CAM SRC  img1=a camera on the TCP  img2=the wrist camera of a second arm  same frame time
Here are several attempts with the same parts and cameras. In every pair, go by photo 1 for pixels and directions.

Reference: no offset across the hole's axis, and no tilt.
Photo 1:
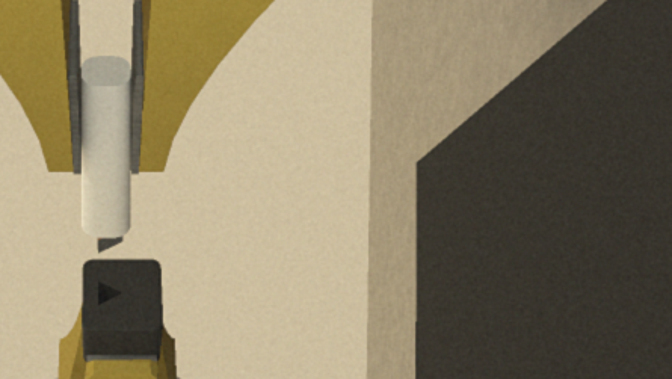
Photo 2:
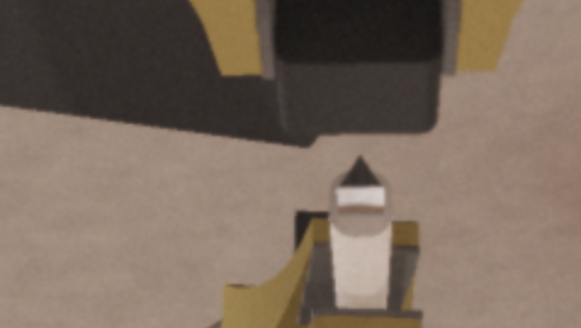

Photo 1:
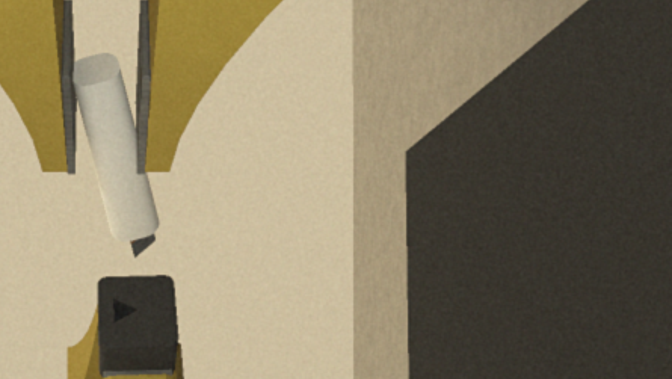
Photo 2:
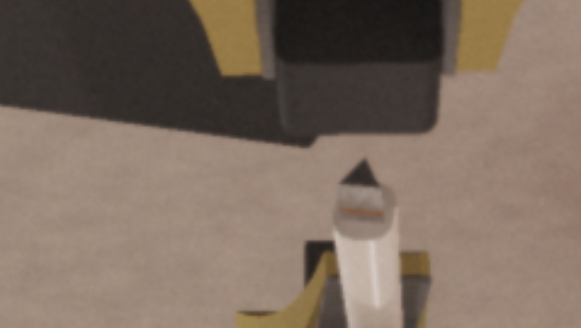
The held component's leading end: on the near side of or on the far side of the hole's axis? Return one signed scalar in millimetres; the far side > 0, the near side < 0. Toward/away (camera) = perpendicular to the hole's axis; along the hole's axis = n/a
0
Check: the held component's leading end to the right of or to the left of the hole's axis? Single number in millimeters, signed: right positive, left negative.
+3
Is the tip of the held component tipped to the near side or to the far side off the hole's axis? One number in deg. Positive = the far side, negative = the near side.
-2
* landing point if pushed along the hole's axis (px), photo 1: (136, 309)
